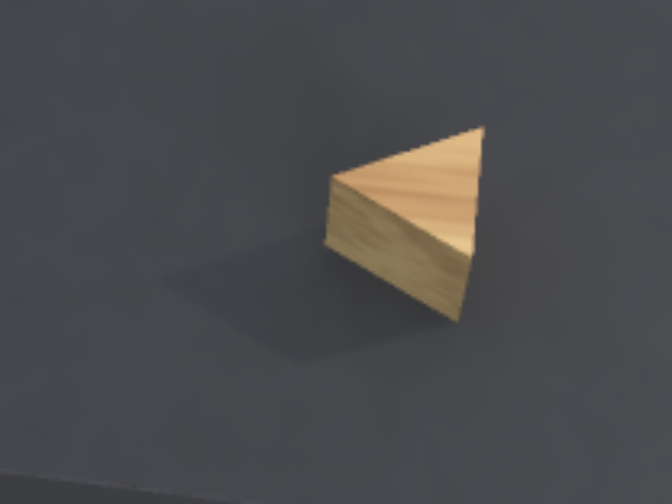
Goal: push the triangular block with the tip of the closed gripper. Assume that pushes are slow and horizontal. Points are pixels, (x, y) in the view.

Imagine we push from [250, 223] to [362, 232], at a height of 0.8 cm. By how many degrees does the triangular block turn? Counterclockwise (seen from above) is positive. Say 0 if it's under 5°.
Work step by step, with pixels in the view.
In the view, it goes mostly right.
The center of mass is at [422, 221]. Projected to the push's height, it's at [419, 238].
The push's line passes through the center of mass.
Pushing right, through the center of mass, slides it with almost no turn.
Answer: 0
